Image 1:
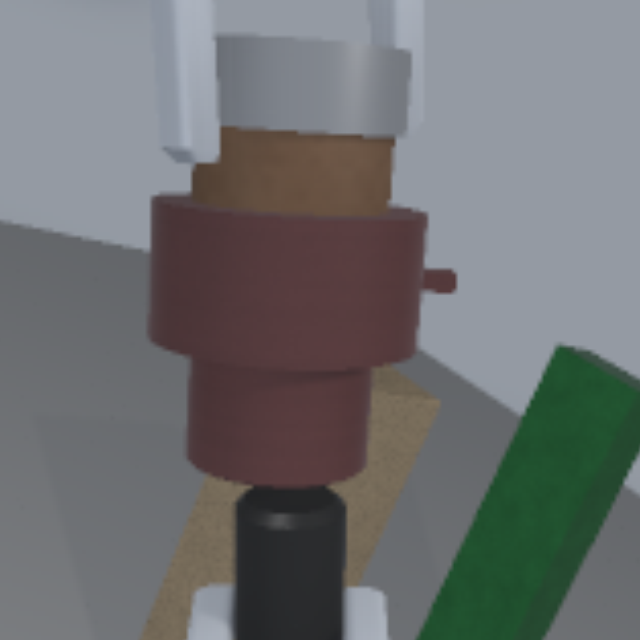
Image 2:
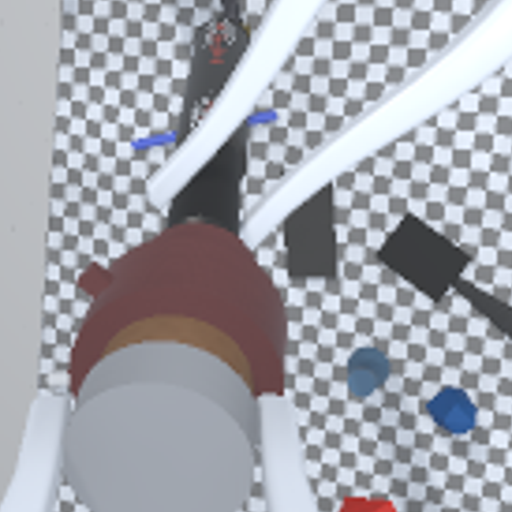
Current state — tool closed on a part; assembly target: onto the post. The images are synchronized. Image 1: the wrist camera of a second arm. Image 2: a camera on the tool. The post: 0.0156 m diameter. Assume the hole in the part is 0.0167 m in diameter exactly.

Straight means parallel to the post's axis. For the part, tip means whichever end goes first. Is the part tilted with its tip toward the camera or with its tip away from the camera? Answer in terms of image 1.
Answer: It's tilted 2° with its tip toward the camera.
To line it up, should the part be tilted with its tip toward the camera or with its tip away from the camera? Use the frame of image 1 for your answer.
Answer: Tilt it 2° with its tip away from the camera.
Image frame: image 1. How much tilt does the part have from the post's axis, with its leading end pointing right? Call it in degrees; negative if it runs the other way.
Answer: -3
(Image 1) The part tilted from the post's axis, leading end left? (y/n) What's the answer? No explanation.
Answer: yes
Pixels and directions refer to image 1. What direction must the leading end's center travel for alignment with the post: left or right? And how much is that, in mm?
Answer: 2.0 mm right
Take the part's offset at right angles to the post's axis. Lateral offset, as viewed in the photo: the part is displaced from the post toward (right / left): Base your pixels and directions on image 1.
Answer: Left
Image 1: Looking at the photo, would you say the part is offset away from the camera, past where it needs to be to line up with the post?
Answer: Yes
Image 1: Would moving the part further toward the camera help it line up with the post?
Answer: Yes
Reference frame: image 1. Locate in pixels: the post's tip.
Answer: (290, 496)
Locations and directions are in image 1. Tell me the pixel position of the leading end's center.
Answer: (276, 458)
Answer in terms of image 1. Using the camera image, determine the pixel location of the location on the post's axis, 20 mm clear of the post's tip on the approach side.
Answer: (292, 354)
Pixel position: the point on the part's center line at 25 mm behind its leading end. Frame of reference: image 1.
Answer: (286, 279)
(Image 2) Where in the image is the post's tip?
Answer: (199, 253)
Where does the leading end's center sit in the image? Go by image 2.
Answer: (198, 278)
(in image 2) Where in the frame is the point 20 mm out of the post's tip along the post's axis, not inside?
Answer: (194, 305)
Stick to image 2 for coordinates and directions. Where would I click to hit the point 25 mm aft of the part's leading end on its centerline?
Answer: (182, 349)
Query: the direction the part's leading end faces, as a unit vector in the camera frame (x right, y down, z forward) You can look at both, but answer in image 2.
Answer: [0.09, -0.41, 0.91]
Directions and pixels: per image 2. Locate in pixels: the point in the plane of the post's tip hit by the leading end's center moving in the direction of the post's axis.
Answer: (199, 266)
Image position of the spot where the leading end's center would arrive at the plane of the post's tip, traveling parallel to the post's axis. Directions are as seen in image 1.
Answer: (275, 489)
